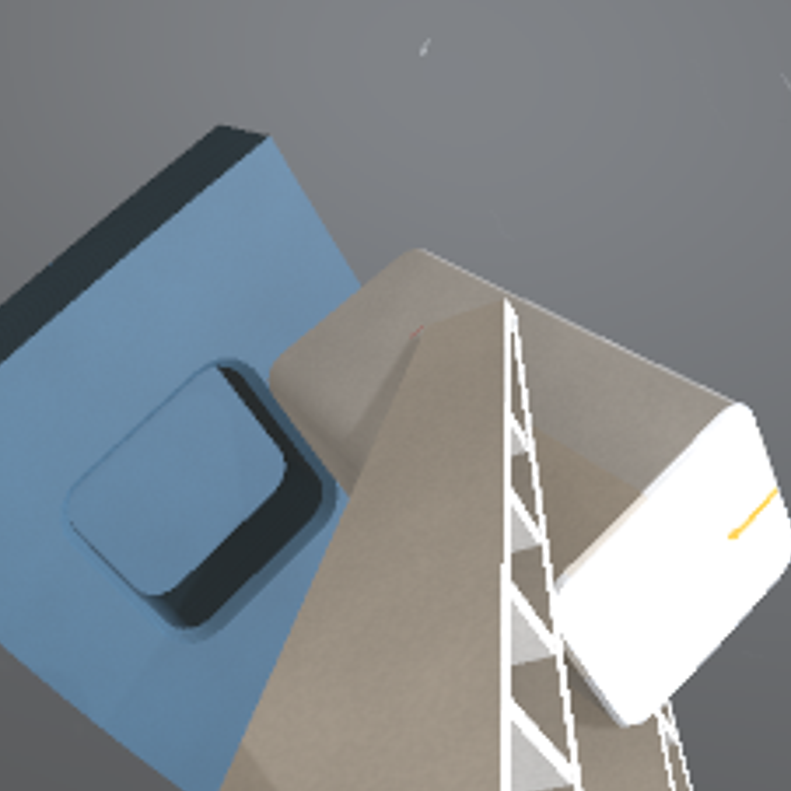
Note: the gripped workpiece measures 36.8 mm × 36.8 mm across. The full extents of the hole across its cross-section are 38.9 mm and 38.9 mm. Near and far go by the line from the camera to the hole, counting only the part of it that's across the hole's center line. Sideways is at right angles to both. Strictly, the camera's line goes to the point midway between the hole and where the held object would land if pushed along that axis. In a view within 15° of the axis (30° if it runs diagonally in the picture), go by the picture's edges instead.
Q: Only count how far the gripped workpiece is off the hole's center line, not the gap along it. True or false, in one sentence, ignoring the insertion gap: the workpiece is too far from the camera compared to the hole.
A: True, it is too far from the camera.
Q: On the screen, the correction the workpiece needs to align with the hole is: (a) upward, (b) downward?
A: (b) downward
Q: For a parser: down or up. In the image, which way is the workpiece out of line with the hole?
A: up
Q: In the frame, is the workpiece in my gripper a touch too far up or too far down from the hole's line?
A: up
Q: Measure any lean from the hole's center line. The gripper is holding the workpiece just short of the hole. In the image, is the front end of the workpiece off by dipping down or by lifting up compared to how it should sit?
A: up
